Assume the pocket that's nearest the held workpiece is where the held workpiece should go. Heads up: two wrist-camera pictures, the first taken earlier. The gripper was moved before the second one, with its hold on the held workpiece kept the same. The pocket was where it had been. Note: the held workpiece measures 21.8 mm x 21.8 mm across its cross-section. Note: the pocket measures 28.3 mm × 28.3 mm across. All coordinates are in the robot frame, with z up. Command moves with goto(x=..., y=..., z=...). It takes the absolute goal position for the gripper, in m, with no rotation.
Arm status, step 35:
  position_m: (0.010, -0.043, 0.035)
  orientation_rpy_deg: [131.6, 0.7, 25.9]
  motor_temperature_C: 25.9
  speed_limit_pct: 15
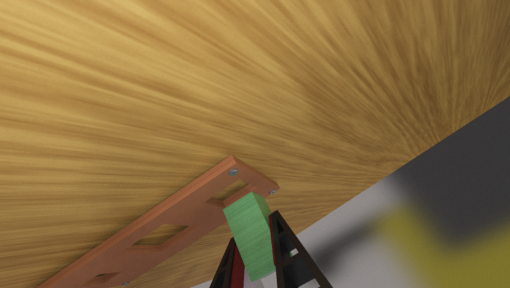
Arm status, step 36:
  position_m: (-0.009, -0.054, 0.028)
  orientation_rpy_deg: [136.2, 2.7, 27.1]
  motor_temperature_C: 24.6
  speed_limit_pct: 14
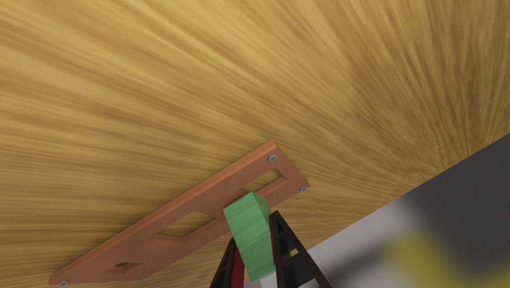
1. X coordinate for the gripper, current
-0.009
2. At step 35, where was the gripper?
(0.010, -0.043, 0.035)
